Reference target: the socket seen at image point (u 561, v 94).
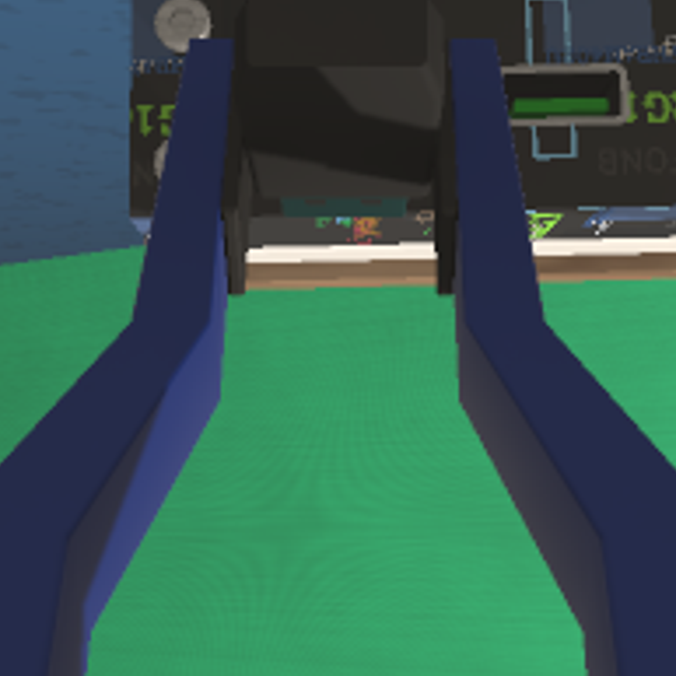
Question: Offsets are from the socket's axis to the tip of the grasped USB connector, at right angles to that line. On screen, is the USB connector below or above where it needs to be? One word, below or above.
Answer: below

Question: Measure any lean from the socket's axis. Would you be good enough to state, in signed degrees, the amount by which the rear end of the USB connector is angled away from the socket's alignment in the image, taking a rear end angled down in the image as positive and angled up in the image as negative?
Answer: -6°

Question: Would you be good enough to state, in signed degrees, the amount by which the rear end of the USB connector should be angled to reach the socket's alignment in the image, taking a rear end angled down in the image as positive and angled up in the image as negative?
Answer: +6°

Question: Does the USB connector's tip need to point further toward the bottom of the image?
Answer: No

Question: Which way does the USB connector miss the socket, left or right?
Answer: left
